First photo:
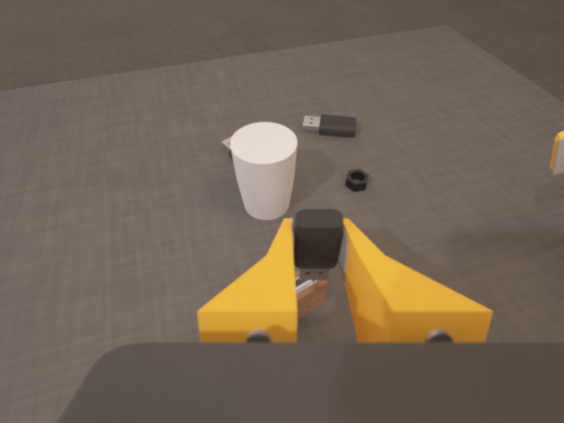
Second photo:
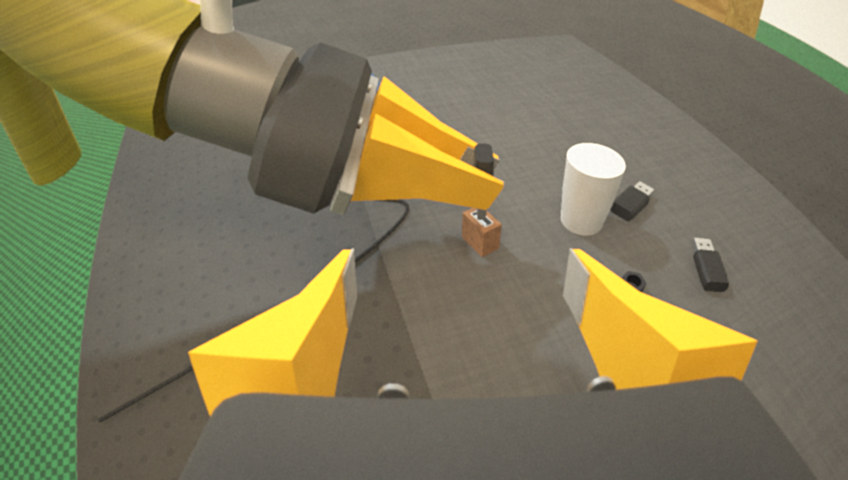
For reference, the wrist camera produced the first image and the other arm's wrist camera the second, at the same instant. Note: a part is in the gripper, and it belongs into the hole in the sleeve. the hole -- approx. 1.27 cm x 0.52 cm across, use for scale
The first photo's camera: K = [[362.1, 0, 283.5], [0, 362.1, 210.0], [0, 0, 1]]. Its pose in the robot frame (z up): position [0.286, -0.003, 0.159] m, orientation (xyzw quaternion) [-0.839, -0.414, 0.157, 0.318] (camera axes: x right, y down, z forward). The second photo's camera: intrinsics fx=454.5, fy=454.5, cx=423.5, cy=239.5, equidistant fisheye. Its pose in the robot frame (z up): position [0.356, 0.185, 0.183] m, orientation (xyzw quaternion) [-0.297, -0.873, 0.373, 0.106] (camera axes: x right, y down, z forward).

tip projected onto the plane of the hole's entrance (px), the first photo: (311, 285)
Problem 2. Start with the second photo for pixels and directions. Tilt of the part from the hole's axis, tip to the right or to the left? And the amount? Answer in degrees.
0 degrees
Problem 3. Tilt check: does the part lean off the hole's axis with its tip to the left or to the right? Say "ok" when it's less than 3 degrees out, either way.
ok
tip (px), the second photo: (480, 212)
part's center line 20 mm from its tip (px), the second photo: (482, 182)
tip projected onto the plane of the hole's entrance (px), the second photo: (480, 223)
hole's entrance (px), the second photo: (481, 218)
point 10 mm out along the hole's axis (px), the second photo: (482, 204)
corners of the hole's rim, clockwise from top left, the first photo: (286, 285), (310, 271), (316, 280), (293, 294)
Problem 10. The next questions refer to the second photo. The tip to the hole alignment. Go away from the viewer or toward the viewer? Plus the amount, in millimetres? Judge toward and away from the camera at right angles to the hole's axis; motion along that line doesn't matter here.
away, 4.5 mm
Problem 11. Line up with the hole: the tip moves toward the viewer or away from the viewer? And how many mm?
away, 4.5 mm
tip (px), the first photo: (312, 275)
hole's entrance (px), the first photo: (301, 282)
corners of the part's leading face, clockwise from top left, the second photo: (475, 205), (484, 205), (486, 220), (477, 220)
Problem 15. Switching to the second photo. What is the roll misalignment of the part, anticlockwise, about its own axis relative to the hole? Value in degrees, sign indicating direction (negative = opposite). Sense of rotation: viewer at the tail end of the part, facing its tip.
-33
